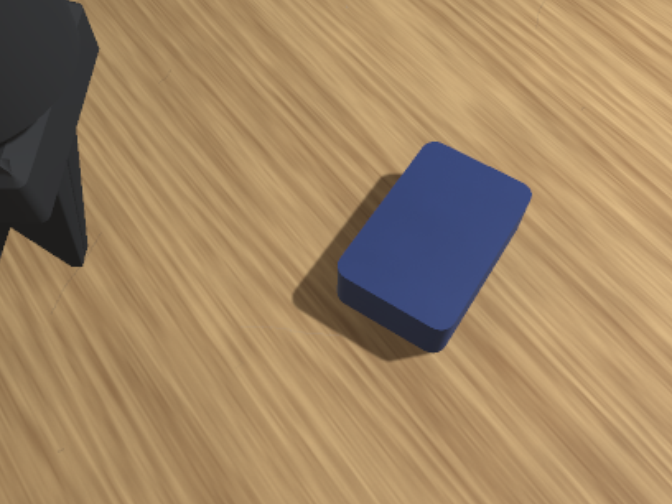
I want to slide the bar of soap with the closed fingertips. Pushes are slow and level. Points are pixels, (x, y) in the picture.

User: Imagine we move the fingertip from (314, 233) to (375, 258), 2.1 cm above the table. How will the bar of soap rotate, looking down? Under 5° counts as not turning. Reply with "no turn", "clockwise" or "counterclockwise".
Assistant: counterclockwise
